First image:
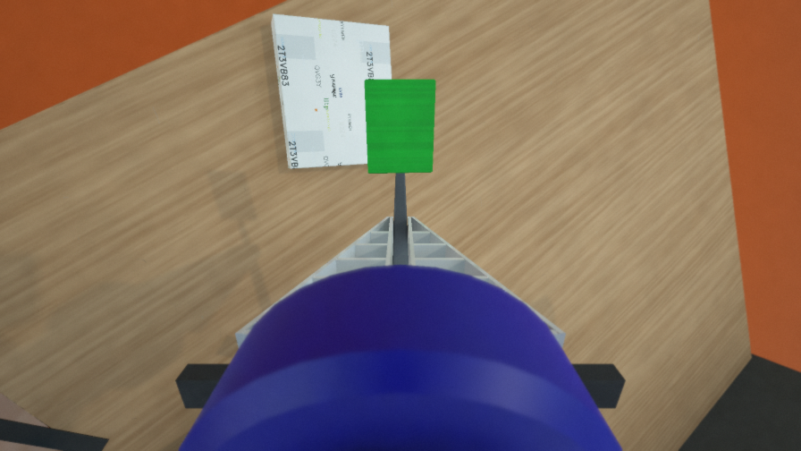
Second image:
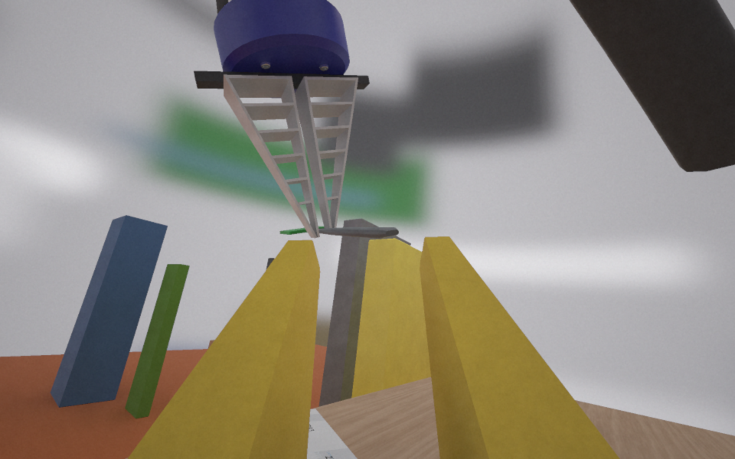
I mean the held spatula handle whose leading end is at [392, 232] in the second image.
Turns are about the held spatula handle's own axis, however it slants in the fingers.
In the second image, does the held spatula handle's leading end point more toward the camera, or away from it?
Toward
